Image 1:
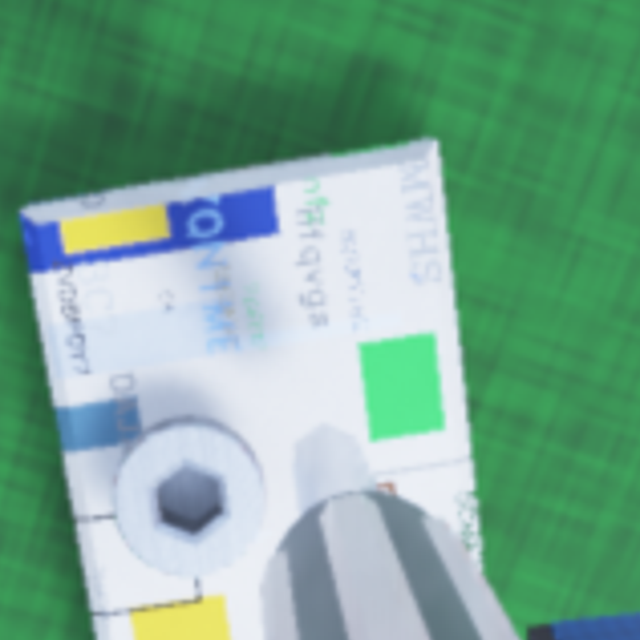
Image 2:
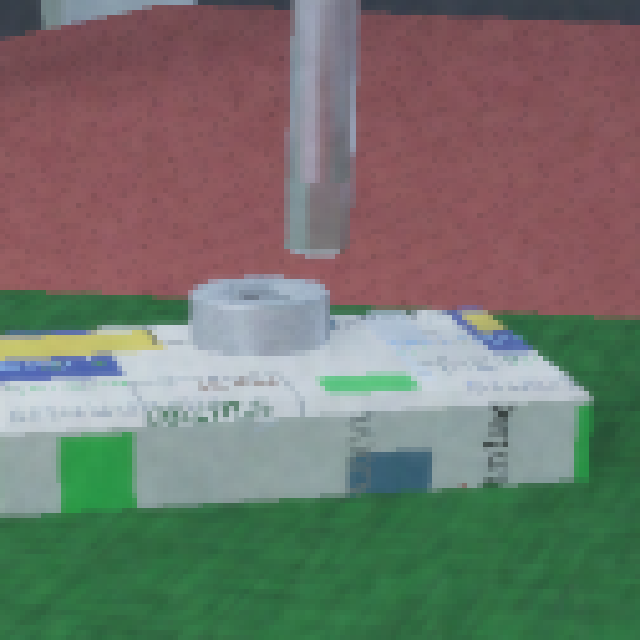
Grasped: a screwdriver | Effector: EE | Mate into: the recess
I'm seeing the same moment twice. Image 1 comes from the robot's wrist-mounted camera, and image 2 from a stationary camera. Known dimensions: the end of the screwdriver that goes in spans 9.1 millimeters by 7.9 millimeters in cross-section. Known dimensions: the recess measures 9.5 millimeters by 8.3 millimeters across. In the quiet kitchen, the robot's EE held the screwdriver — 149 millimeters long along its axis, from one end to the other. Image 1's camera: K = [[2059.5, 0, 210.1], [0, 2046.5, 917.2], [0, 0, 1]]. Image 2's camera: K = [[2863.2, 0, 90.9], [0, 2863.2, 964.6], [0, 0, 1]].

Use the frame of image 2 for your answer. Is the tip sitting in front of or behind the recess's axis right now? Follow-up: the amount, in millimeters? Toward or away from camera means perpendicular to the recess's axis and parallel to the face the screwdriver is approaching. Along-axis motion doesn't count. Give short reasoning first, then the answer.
Tip at (317, 250), recess at (259, 290)
Gap along the axis ≈ 8.9 mm
Pushed straight in, it lands at (317, 315)
Its miss has a component of 24.9 px toward the viewer
Scale that way ≈ 1.46 px/mm
Offset = 24.9 / 1.46 = 17.1 mm
Answer: 17.1 mm in front
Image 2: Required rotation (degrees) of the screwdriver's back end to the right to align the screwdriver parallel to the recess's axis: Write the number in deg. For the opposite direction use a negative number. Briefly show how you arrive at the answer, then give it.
Tip at (317, 250)
30 mm back along its center line: (324, 25)
If it were straight, that would be at (319, 26)
The difference has a component of 5.4 px to the right
At about 7.43 px/mm, that's 5.4 / 7.43 = 0.7 mm
Its back end leans asin(0.7 / 30) = 1° that way, so its tip points to the left
Answer: -1
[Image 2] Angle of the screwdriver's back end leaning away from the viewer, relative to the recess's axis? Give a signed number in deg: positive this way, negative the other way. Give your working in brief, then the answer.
If it were straight, the screwdriver would be seen about 79° from end-on
It's seen about 79° from end-on
Its back end leans 79 - 79 = 0°
Answer: 0
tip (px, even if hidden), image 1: (325, 457)
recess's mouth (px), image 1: (189, 502)
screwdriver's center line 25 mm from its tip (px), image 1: (335, 490)
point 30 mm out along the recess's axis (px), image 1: (185, 551)
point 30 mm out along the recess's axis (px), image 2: (259, 78)
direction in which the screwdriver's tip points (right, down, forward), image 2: [0.00, 0.91, 0.42]
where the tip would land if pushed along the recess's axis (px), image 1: (322, 445)
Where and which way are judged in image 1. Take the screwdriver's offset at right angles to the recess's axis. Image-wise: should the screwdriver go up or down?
Down
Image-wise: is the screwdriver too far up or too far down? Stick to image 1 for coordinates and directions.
Too far up
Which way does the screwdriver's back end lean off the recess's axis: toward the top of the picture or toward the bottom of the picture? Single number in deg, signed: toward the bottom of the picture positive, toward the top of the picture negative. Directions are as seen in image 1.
-1
